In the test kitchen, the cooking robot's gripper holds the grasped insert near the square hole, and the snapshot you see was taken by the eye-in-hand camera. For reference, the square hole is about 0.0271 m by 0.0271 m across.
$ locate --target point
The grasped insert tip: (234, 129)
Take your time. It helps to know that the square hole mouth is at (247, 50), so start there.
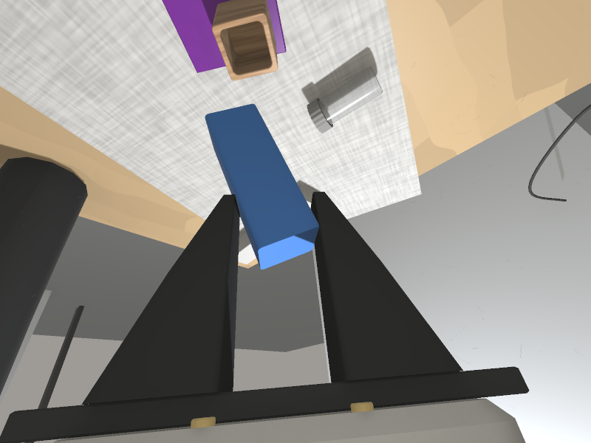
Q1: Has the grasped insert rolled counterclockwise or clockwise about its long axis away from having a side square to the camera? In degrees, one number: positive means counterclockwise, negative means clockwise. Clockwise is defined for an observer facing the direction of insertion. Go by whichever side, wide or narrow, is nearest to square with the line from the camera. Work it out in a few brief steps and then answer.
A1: Across its tip, its midline runs from (209, 135) to (257, 123)
Square to the camera, that would run from (211, 138) to (256, 119)
So it's rolled about 11° clockwise
=> -11

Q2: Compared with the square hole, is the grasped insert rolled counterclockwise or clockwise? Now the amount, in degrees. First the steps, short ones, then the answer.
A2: Across its tip, its midline runs from (209, 135) to (257, 123)
Matched to the square hole, that would run from (211, 139) to (256, 119)
So it's rolled about 13° clockwise
=> clockwise, 13°

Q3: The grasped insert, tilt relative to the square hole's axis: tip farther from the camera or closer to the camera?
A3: closer

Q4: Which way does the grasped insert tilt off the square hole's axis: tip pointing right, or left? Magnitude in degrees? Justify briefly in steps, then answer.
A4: Tip at (234, 129)
50 mm back along its center line: (271, 212)
If it were straight, that would be at (227, 211)
The difference has a component of 45.1 px right
At about 2.56 px/mm, that's 45.1 / 2.56 = 17.6 mm
Its back end leans asin(17.6 / 50) = 21° that way, so its tip points left
=> left, 21°

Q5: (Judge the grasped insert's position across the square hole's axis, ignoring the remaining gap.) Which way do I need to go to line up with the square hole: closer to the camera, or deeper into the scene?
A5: Closer to the camera.

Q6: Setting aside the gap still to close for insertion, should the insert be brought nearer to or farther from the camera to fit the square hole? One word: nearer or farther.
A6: nearer
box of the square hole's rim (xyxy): [217, 20, 273, 76]
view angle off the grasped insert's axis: 44°
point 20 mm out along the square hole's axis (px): (246, 65)
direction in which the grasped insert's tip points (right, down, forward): [-0.40, -0.82, 0.40]
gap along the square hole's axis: 75.2 mm
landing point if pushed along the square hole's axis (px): (240, 56)
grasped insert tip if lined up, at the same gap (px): (242, 122)
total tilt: 21°
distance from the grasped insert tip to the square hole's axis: 5.9 mm
